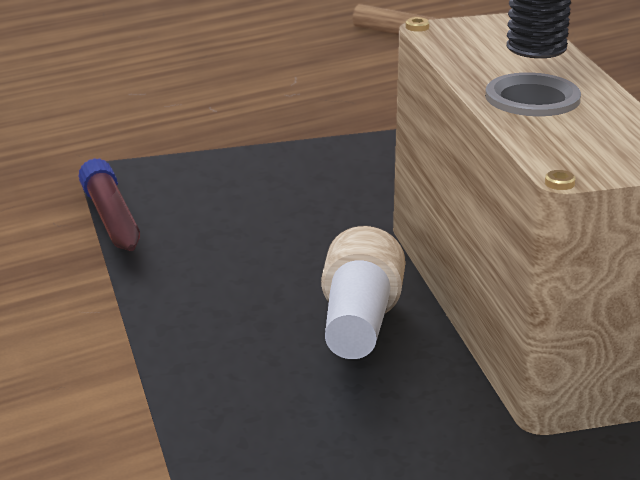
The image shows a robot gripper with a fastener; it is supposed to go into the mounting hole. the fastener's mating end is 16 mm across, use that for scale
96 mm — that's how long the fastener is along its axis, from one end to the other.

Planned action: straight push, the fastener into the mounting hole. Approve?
Yes. It's lined up and straight, so guide it straight in.
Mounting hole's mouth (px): (533, 89)
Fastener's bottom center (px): (536, 48)
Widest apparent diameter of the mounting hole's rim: 65 px
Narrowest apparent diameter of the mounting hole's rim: 24 px
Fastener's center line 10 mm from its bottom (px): (539, 10)
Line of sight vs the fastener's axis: 70°
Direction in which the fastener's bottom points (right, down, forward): [0.00, 0.88, 0.47]
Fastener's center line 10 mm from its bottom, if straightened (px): (539, 10)
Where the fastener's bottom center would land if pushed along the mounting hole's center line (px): (533, 89)
